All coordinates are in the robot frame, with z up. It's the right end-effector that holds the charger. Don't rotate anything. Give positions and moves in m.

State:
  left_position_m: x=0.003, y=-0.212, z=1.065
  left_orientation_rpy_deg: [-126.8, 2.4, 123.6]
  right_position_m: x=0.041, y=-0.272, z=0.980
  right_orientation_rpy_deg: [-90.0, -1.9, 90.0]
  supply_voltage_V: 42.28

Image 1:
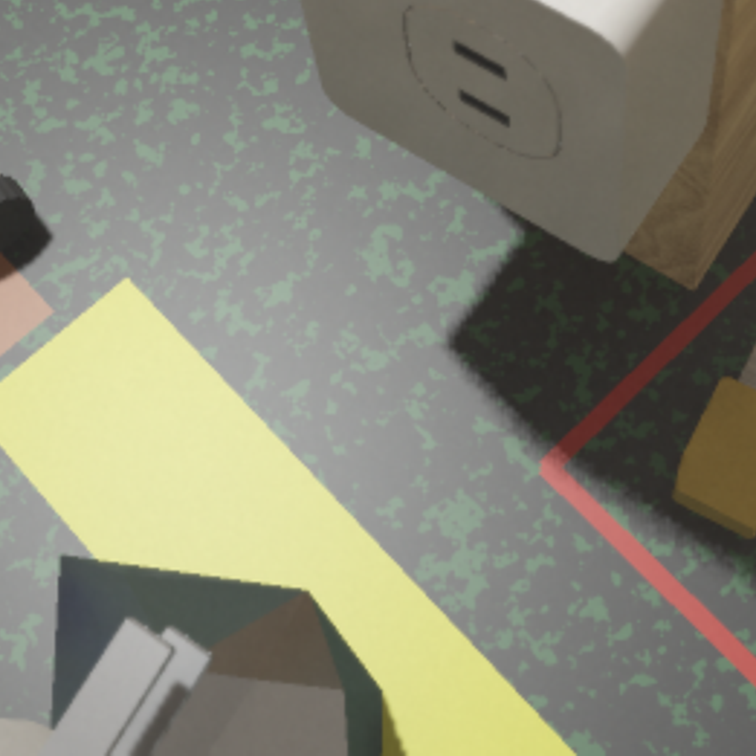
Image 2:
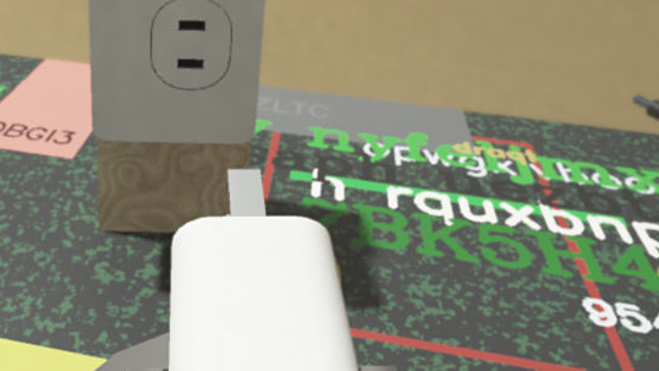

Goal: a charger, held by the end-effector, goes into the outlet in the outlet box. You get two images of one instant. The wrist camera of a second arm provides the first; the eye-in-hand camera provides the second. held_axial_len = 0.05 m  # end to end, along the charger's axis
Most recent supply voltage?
42.28 V
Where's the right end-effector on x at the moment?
0.041
